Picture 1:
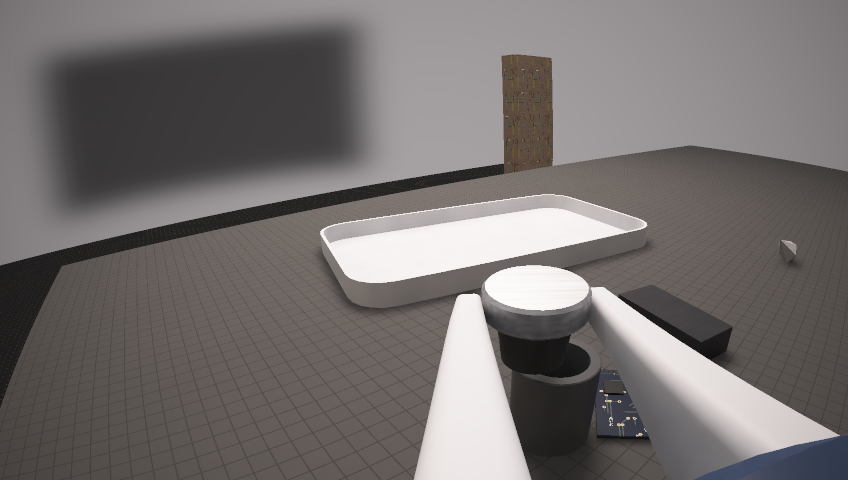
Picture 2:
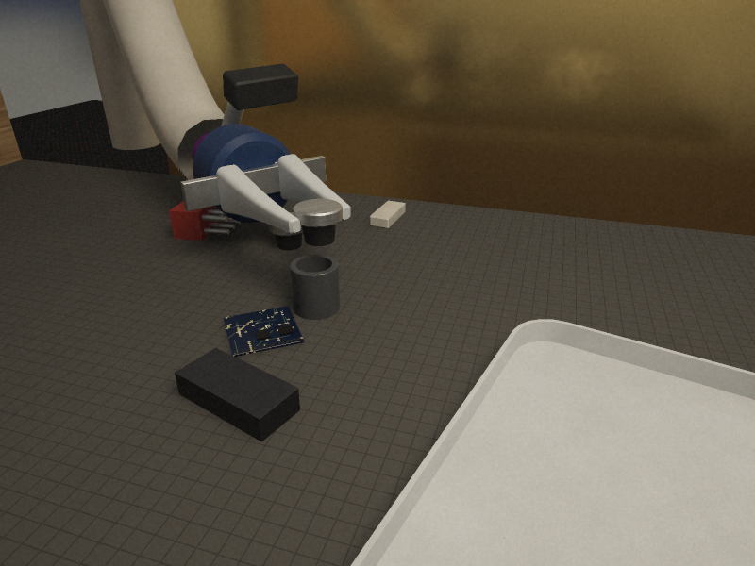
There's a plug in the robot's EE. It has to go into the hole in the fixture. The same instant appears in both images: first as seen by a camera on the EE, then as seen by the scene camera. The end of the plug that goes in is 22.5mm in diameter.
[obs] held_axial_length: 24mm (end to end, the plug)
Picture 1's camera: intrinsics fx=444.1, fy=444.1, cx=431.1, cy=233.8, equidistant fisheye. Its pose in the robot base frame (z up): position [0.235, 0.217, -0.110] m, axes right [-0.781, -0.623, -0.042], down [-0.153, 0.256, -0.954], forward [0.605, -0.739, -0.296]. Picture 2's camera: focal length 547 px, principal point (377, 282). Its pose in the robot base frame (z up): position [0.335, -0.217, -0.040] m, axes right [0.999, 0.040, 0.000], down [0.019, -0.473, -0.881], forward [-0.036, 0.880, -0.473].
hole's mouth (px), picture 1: (557, 358)
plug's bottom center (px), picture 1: (532, 355)
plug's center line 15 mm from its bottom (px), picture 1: (535, 313)
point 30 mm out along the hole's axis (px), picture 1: (564, 277)
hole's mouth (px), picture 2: (314, 264)
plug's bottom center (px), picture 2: (319, 240)
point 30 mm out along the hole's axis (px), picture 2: (311, 220)
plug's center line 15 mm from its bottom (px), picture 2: (318, 219)
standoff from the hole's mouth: 9 mm
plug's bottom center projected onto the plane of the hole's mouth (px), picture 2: (320, 253)
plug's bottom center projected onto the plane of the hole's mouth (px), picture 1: (530, 380)
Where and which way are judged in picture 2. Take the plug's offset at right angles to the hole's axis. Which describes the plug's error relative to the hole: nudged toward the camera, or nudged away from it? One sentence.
It's nudged away from the camera.
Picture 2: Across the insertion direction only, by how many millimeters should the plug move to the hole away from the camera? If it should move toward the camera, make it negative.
-16 mm
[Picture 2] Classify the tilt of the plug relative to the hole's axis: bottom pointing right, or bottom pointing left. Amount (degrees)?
0.2 degrees right
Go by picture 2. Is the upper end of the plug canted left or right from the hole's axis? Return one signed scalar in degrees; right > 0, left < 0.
-0.2
